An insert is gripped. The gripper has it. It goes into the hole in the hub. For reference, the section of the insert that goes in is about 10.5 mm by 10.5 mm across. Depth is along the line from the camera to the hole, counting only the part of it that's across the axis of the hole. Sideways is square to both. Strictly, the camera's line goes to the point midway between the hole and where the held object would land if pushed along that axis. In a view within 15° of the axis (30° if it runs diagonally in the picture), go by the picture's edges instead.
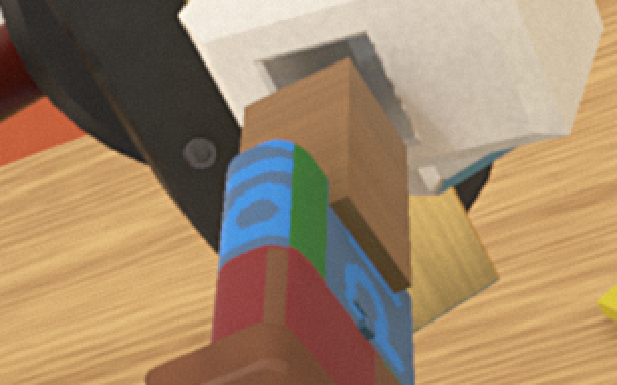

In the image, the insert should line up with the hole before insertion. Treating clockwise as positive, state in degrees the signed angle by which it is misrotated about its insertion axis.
-4°
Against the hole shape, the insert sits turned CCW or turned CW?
CCW
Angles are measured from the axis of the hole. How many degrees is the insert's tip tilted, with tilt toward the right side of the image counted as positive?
-15°
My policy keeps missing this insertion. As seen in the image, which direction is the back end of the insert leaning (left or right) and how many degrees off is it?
Right, 15 degrees
